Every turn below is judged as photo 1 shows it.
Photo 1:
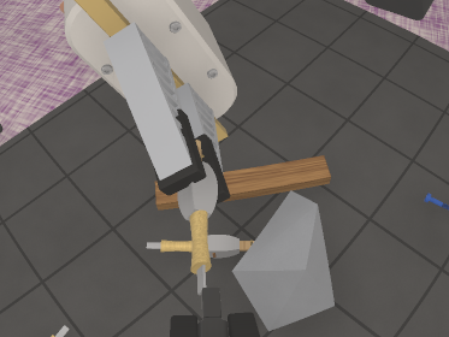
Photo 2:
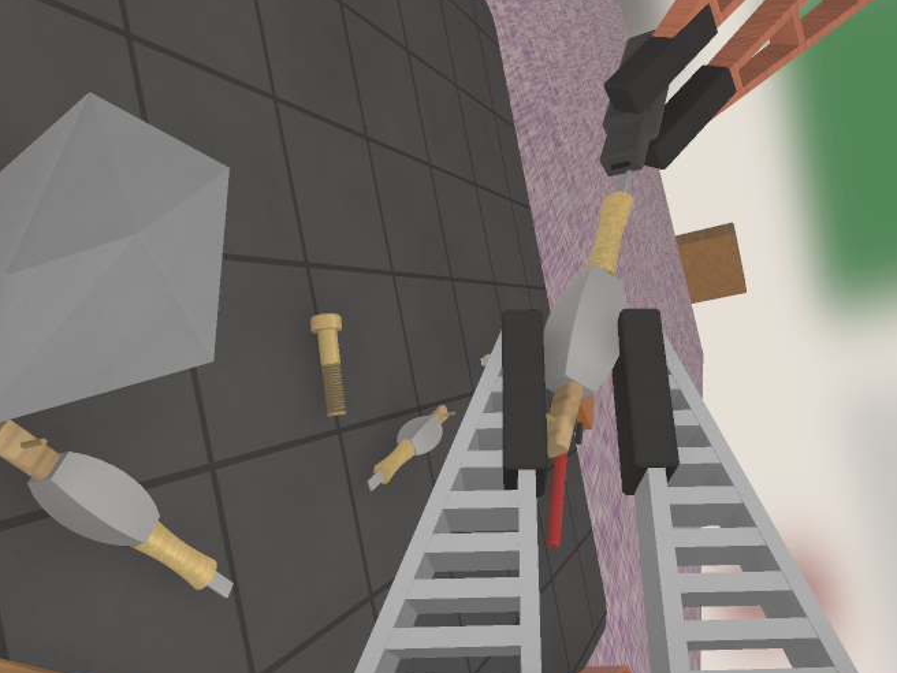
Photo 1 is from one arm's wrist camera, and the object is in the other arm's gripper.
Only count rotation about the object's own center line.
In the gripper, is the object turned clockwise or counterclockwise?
counterclockwise

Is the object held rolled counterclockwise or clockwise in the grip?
counterclockwise
